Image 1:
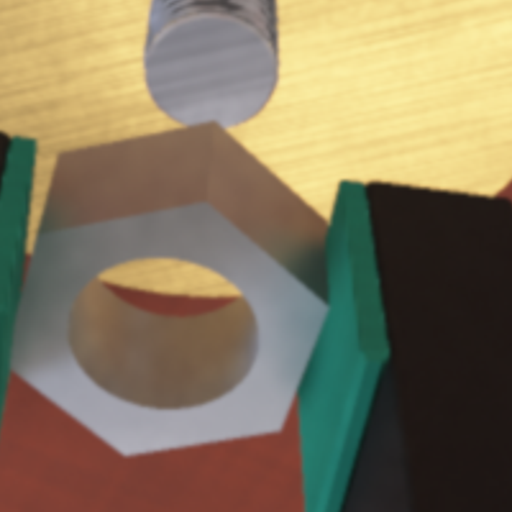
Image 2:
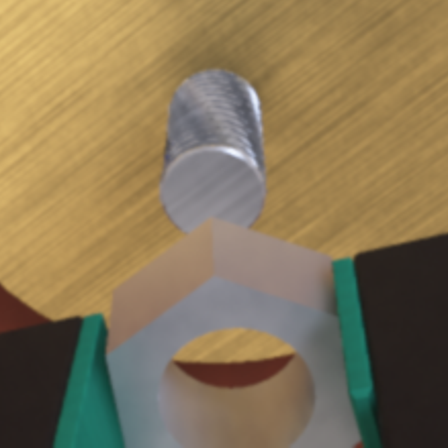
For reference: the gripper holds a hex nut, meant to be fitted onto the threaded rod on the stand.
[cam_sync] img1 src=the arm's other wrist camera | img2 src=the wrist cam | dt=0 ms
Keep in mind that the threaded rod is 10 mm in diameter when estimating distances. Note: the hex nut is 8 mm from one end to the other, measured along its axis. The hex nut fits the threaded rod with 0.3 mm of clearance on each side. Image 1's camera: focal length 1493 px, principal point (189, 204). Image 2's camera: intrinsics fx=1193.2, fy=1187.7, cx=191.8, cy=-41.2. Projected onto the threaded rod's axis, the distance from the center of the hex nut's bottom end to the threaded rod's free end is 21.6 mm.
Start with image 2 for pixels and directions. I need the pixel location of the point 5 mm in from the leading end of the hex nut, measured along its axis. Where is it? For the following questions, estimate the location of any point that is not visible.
(234, 366)
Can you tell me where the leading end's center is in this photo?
(232, 326)
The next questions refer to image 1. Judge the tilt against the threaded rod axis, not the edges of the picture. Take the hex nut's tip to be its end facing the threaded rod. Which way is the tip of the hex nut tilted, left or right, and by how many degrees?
Right, 1.9 degrees
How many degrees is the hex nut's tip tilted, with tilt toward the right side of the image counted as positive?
1.9°
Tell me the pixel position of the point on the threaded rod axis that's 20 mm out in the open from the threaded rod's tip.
(203, 236)
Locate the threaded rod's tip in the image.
(210, 74)
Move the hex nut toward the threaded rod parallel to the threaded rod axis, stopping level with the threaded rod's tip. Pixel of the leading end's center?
(187, 69)
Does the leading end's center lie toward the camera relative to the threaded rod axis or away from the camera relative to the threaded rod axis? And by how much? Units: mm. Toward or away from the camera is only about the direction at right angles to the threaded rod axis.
0.3 mm toward
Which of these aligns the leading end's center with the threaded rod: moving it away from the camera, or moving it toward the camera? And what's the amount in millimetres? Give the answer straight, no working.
0.3 mm away
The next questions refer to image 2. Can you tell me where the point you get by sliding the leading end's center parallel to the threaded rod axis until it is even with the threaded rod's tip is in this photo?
(231, 192)
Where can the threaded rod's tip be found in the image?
(213, 195)
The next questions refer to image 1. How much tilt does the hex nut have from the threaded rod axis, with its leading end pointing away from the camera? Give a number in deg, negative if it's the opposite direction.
0.3
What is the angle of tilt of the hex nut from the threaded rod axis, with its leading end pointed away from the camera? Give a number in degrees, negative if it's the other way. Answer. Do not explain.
0.3
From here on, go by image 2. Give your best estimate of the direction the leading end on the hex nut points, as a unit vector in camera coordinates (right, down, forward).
[0.00, -0.26, 0.97]
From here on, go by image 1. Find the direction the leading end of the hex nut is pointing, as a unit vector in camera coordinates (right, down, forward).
[0.07, -0.55, 0.83]
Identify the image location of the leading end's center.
(174, 246)
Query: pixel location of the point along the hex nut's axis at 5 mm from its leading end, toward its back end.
(168, 297)
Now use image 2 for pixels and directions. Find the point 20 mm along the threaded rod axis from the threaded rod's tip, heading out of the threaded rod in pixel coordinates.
(209, 318)
